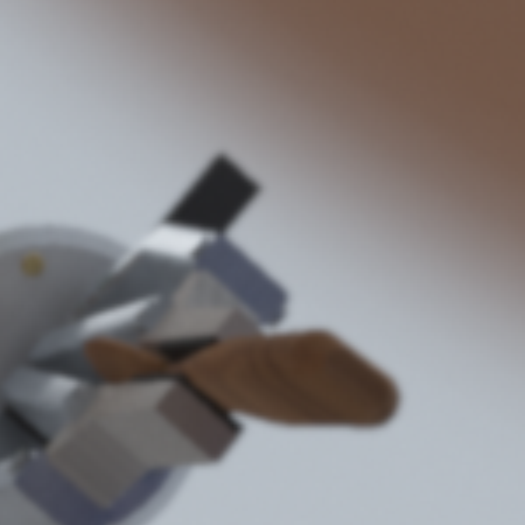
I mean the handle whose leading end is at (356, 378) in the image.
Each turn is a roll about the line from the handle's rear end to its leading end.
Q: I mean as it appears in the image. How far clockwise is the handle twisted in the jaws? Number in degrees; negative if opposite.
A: -5
